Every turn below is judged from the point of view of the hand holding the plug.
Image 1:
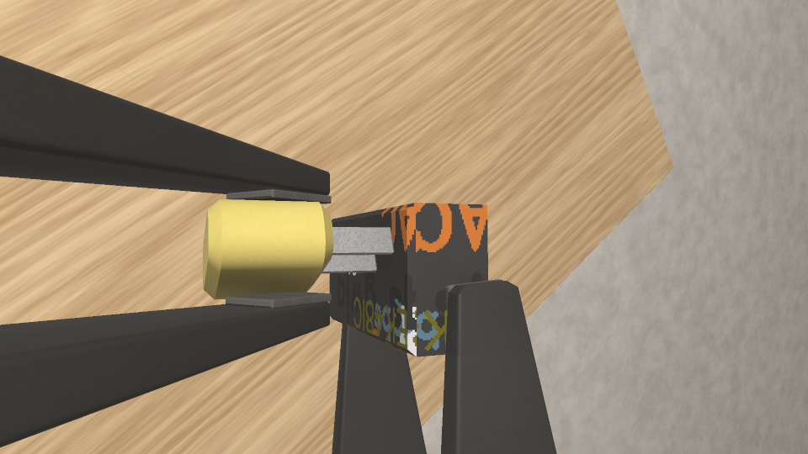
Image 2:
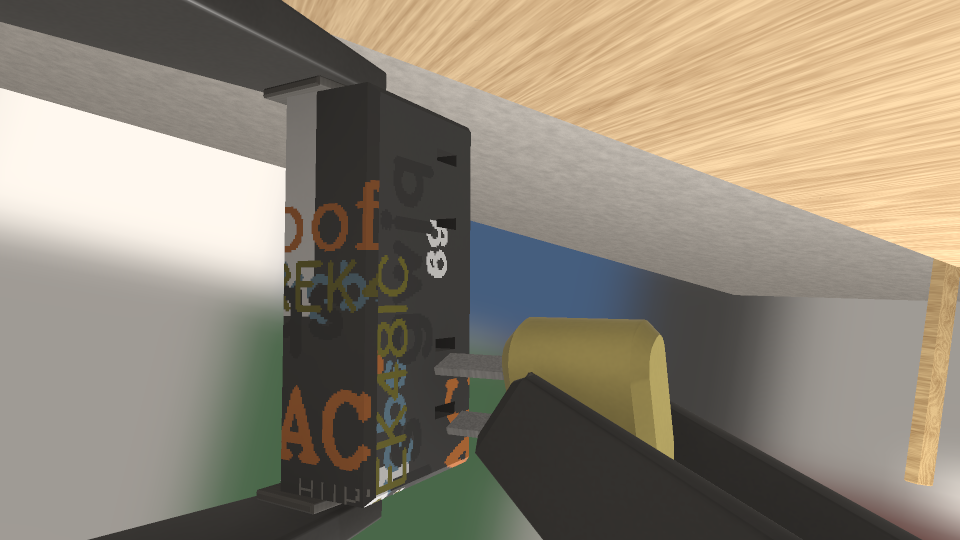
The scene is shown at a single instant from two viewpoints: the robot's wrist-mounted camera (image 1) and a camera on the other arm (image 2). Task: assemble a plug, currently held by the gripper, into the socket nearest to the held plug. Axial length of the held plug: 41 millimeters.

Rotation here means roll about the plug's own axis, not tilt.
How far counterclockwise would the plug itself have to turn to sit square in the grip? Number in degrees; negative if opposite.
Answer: -21
